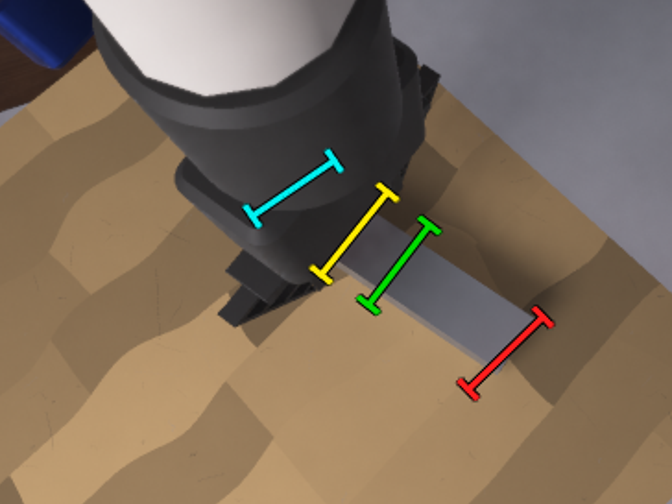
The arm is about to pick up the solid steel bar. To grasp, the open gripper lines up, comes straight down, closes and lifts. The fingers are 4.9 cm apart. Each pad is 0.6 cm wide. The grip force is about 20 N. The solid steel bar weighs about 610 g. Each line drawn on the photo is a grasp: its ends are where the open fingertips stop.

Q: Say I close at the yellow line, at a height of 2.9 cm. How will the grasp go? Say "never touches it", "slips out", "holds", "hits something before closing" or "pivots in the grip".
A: never touches it
